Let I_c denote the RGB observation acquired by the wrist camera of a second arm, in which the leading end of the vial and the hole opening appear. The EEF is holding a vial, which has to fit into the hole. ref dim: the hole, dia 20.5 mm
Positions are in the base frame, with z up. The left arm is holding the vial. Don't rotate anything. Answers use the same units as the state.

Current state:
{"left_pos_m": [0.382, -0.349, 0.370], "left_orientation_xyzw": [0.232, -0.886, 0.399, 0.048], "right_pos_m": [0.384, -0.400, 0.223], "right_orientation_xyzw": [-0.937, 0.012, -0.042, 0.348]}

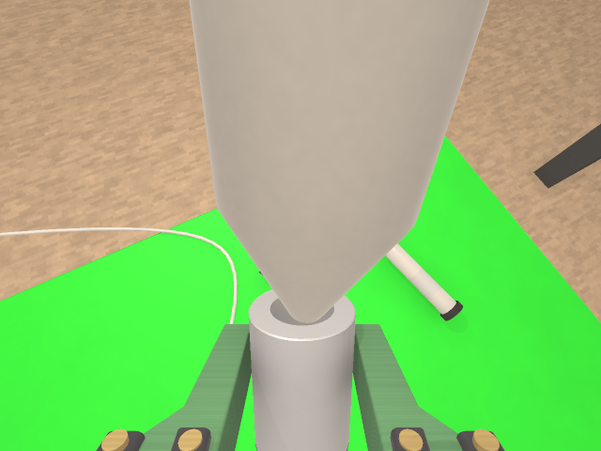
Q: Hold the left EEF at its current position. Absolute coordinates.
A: [0.382, -0.349, 0.370]
